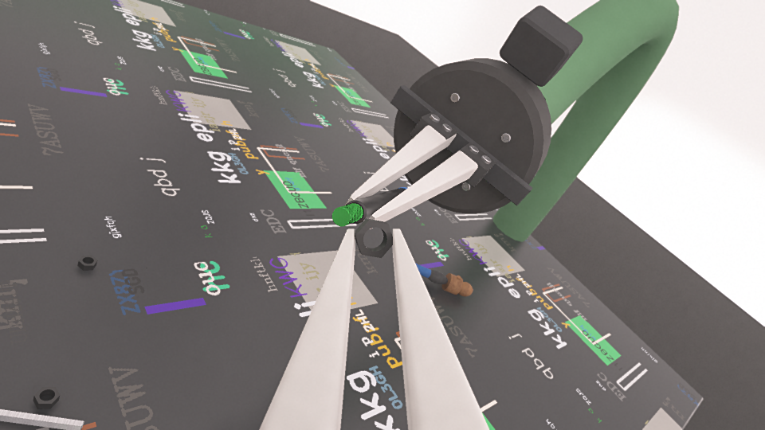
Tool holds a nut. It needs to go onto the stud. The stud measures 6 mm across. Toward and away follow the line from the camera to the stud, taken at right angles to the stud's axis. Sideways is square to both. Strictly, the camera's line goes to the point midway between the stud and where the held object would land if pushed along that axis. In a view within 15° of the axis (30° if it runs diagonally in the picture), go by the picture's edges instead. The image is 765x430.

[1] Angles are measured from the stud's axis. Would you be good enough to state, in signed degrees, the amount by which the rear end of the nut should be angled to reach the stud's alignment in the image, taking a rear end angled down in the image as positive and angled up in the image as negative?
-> -10°
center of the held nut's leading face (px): (372, 236)
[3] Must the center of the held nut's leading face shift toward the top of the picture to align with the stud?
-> yes
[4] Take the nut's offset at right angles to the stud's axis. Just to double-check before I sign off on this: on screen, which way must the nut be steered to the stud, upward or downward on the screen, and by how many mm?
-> Upward, 8.8 mm
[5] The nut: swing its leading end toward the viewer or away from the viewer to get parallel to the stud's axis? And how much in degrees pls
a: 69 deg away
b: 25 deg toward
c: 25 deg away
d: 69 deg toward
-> b
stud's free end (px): (340, 216)
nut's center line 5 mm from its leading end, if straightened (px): (366, 239)
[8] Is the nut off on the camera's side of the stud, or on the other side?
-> the camera's side
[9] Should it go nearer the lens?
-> No
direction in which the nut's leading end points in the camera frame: [-0.19, -0.10, 0.98]
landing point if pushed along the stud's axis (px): (376, 234)
